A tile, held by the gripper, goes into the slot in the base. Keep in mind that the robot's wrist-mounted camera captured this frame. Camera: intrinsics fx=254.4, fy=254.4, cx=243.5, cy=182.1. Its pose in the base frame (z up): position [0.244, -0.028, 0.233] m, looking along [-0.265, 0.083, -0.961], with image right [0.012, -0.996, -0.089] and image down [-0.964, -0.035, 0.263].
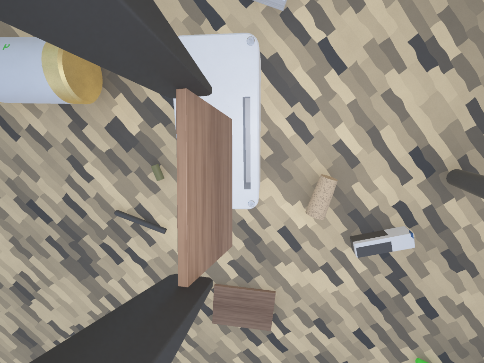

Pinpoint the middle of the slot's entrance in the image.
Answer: (246,145)
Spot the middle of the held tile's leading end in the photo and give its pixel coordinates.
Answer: (229,183)
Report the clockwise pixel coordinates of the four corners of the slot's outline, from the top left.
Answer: (242,96), (250,96), (250,189), (243,189)
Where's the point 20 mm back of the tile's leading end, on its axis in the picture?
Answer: (214,185)
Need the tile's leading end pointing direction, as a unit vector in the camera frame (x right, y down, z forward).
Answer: [0.26, -0.04, 0.97]
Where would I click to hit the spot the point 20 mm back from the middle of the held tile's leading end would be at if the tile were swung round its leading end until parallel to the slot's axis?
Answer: (222,195)
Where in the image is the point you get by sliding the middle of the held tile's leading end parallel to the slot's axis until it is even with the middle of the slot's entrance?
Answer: (240,162)
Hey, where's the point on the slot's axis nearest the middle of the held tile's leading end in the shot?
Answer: (237,159)
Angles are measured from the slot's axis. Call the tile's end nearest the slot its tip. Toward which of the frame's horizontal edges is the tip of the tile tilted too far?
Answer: Toward the bottom edge
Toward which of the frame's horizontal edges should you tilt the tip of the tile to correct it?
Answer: Toward the top edge
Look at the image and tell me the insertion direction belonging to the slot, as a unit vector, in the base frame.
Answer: [0.00, 0.00, -1.00]
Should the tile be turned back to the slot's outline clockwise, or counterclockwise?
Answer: clockwise
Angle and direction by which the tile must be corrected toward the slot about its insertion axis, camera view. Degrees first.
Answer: 2° clockwise
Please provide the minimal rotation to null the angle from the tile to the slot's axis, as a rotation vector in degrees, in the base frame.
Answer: [10, -13, 0]
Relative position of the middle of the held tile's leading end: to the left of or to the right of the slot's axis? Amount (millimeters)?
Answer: 5 mm left
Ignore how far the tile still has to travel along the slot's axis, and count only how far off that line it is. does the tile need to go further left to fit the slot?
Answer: no
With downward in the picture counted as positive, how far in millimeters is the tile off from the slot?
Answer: +13 mm
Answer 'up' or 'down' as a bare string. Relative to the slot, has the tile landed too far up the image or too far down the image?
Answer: down
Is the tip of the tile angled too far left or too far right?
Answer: Too far right
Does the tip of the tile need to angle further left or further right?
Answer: Further left
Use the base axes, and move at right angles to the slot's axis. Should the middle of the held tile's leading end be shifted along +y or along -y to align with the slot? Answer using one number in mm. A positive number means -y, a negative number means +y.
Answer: +4
